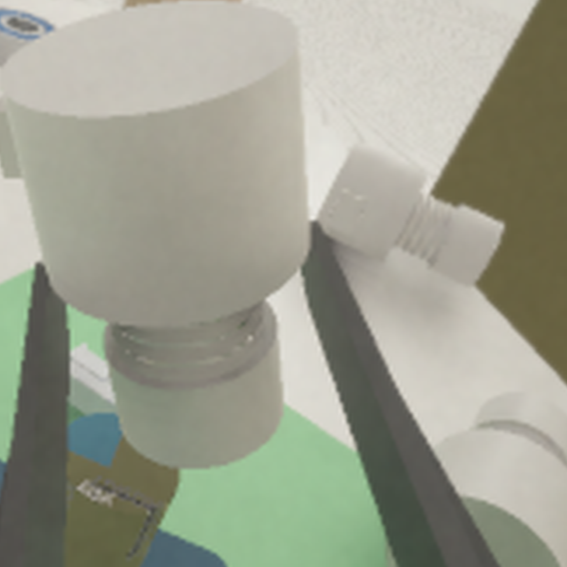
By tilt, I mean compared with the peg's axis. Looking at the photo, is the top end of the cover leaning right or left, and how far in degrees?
Left, 24°

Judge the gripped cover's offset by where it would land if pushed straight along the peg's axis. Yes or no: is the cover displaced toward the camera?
No

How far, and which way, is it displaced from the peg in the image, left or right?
10.2 mm right
